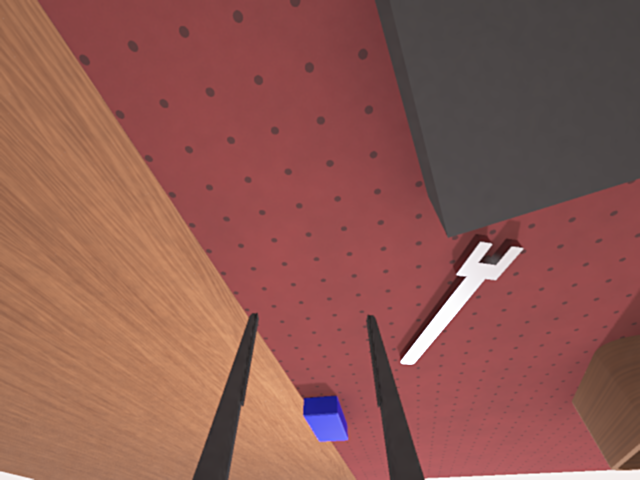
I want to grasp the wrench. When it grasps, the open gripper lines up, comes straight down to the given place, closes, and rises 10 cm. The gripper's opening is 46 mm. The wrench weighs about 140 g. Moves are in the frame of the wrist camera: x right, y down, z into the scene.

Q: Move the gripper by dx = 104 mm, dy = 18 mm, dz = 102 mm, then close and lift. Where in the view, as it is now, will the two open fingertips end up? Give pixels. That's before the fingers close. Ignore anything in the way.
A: (421, 305) and (480, 306)

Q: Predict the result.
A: It's held firmly, and lifts cleanly.

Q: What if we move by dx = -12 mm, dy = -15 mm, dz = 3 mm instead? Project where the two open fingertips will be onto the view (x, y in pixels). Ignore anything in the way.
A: (231, 279) and (337, 281)

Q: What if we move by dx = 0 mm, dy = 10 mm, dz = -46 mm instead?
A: (223, 396) and (393, 397)
